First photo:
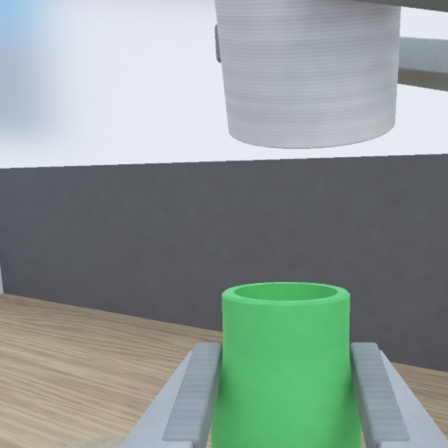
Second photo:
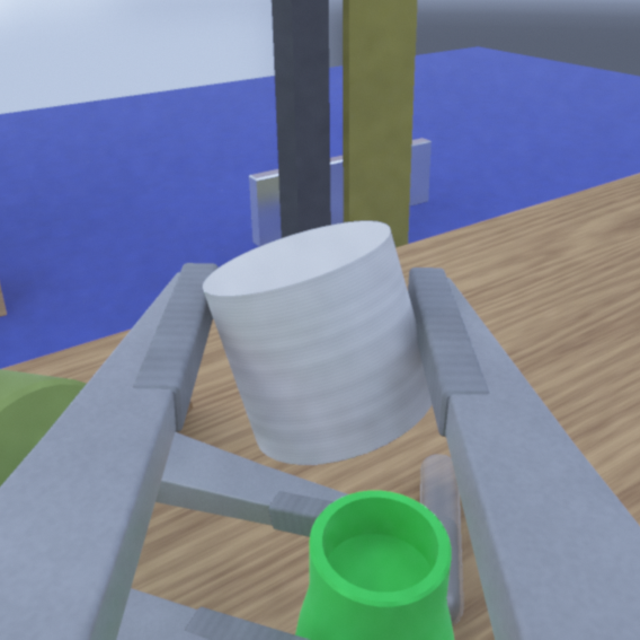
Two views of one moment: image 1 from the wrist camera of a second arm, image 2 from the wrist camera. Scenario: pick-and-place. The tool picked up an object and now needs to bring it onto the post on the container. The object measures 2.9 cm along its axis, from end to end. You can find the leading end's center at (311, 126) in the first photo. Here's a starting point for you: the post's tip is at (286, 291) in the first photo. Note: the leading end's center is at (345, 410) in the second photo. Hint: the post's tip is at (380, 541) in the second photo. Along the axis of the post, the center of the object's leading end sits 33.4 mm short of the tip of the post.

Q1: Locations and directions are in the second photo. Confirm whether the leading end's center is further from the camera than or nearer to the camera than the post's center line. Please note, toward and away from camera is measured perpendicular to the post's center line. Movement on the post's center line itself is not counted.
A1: nearer

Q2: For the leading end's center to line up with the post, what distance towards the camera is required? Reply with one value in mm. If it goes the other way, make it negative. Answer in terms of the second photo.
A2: -3
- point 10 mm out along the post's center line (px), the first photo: (286, 245)
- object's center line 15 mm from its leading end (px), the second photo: (320, 332)
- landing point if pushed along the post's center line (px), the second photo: (341, 549)
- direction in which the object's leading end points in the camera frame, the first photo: [0.05, 0.84, 0.53]
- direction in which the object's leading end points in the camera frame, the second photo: [0.29, 0.93, 0.22]
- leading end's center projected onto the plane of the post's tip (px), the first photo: (309, 296)
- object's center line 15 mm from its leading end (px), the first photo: (308, 40)

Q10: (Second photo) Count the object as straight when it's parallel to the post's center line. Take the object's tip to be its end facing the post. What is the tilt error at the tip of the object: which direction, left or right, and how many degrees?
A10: Right, 17.8°

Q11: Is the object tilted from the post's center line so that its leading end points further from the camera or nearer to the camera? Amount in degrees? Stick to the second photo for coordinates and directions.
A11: 10.1° nearer

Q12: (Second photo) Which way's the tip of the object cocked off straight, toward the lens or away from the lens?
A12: Toward
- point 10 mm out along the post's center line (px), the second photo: (382, 503)
